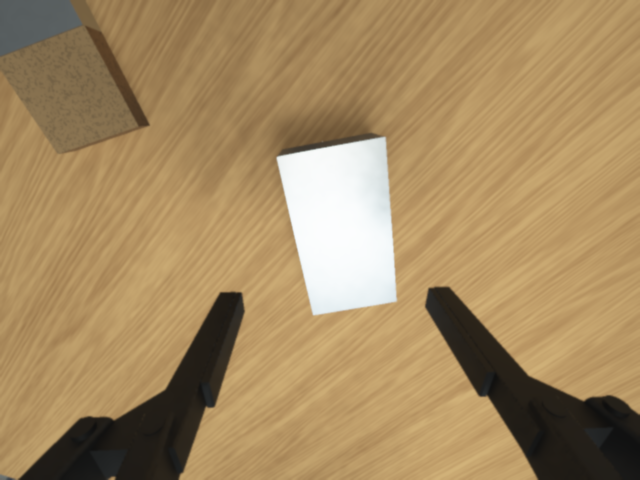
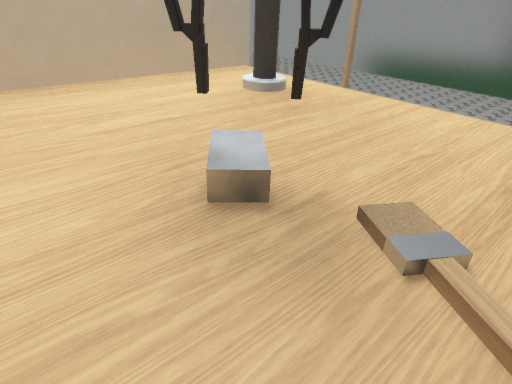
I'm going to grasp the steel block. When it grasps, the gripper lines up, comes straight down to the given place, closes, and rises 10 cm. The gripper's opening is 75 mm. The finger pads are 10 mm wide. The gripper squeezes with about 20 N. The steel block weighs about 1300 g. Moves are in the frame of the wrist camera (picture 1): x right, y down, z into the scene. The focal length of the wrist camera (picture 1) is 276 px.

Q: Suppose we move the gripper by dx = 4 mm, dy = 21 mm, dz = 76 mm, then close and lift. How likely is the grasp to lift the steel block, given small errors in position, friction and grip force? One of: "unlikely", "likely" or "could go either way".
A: unlikely

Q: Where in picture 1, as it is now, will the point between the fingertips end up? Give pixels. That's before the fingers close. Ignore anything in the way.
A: (335, 305)

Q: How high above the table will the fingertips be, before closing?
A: 20 mm
